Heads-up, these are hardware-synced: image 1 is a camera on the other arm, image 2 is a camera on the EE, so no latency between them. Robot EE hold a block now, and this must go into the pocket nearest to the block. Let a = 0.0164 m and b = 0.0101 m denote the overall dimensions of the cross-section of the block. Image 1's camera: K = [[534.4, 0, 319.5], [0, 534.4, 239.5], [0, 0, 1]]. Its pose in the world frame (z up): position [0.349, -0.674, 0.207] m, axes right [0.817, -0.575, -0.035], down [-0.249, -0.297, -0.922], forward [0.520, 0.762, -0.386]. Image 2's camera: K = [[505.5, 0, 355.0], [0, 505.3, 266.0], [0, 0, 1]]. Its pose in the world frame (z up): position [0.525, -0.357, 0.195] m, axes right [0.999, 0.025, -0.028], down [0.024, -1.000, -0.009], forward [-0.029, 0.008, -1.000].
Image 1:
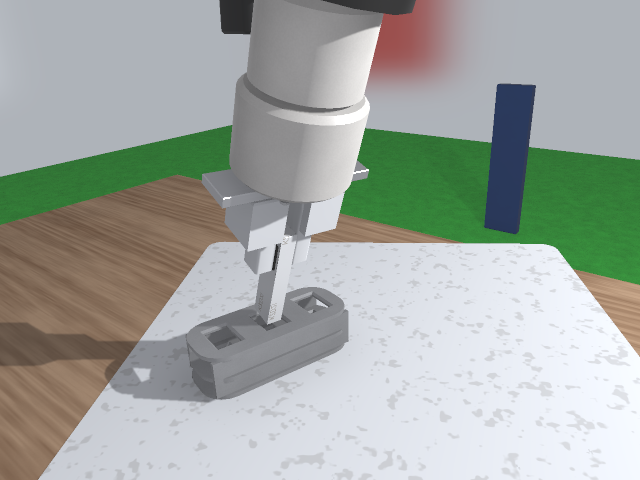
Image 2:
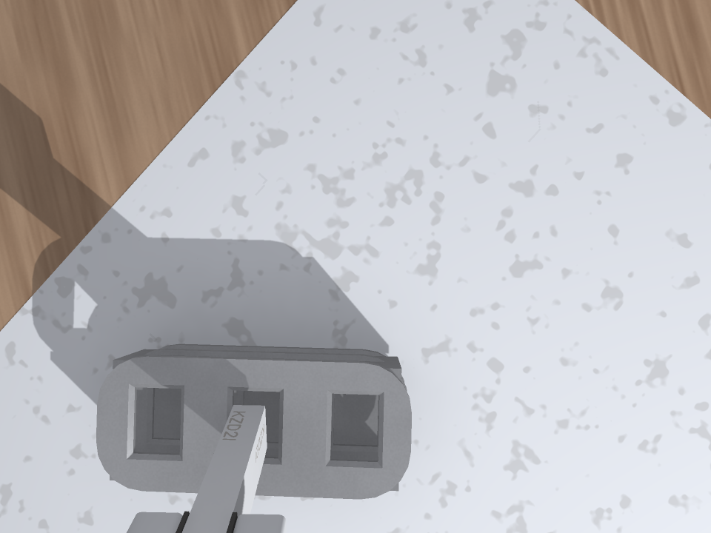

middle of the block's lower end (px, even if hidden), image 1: [267, 314]
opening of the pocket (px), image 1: [269, 318]
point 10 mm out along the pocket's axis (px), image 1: [268, 304]
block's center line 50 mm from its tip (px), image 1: [277, 254]
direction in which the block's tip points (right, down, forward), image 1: [-0.18, 0.78, 0.60]
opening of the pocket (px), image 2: [254, 425]
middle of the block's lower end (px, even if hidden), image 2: [250, 426]
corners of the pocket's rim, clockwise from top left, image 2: [231, 391], [279, 392], [277, 460], [229, 458]
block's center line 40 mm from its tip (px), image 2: [218, 525]
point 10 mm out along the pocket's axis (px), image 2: [247, 435]
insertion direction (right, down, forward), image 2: [0.03, 0.01, 1.00]
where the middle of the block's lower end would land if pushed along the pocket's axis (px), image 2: [252, 423]
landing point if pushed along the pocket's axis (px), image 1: [267, 317]

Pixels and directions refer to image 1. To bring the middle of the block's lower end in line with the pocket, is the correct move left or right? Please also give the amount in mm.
right, 1 mm

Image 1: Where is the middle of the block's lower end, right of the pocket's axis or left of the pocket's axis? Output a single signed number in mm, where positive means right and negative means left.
-1

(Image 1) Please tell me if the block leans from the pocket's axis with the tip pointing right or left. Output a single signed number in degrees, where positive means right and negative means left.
-10

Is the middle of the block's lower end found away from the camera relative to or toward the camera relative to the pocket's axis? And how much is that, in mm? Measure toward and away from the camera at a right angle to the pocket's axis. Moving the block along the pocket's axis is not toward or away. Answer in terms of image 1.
0 mm

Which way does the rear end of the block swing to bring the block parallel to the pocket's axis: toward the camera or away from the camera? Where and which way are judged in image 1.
away

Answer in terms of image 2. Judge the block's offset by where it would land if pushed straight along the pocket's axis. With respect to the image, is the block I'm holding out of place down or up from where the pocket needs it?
up

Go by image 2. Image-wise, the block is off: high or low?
High

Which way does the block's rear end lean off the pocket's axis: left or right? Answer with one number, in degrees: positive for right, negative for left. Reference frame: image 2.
+1
